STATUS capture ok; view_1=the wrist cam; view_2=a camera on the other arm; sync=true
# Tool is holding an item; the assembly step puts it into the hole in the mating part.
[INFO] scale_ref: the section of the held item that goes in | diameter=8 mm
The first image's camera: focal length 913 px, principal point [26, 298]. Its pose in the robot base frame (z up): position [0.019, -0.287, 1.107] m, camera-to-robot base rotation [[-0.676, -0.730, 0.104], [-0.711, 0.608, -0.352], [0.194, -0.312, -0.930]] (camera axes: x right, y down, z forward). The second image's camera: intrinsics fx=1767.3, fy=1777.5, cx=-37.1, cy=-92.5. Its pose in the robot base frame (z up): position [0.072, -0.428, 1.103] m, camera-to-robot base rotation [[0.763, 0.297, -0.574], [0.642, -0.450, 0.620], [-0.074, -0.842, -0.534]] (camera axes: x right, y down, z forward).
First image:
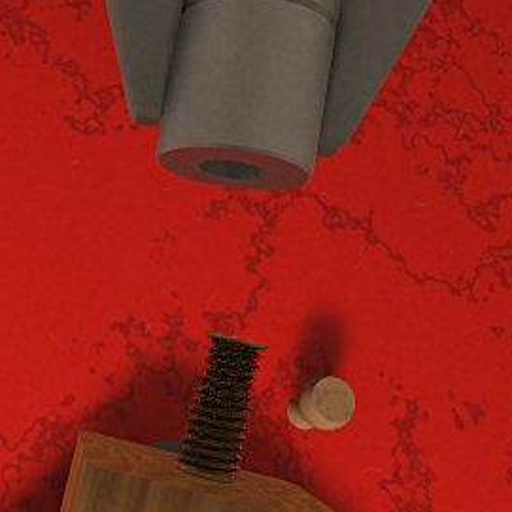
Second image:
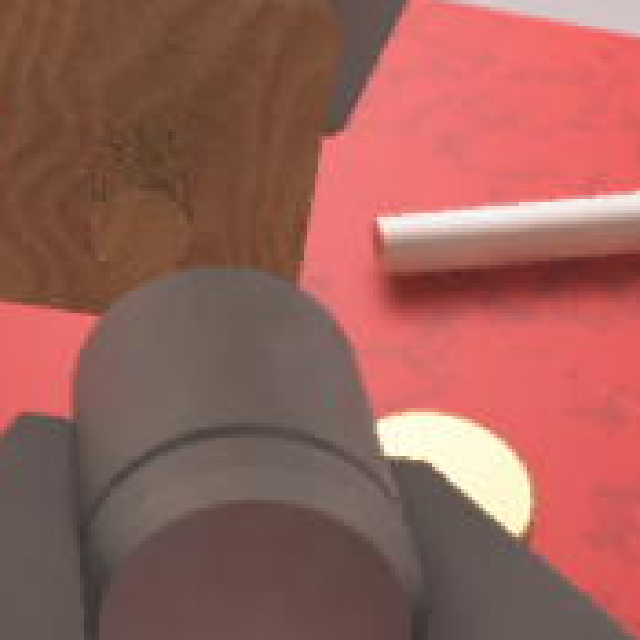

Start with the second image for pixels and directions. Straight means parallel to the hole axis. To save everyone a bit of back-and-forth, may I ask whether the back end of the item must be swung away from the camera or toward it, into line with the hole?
Toward
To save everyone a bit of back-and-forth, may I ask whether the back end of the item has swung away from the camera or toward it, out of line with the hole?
Away
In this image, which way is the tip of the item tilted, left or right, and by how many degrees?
Left, 2 degrees
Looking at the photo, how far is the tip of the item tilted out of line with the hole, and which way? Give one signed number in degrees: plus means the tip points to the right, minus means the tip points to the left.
-2°
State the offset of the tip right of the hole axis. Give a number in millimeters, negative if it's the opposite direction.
-4.0
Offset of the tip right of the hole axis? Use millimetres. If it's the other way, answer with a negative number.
-4.0
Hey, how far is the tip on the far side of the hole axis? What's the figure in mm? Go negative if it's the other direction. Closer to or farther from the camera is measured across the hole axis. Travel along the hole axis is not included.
-1.1
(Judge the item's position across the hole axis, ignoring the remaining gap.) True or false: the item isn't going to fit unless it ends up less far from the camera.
False
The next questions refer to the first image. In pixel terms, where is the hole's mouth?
[232, 170]
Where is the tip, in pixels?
[238, 338]
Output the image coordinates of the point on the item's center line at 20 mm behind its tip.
[199, 493]
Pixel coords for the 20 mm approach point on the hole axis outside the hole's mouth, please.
[206, 324]
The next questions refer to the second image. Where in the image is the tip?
[139, 237]
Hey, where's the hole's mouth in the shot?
[215, 391]
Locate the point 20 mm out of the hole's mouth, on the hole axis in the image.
[192, 250]
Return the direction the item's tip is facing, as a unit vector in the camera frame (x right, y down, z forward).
[-0.10, 0.22, -0.97]
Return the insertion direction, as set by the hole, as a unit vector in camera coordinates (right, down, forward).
[-0.04, 0.30, -0.95]
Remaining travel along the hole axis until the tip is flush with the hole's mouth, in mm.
21.1 mm
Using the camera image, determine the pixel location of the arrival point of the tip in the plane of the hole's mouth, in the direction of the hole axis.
[155, 384]
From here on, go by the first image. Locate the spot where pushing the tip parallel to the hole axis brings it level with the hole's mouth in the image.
[264, 175]
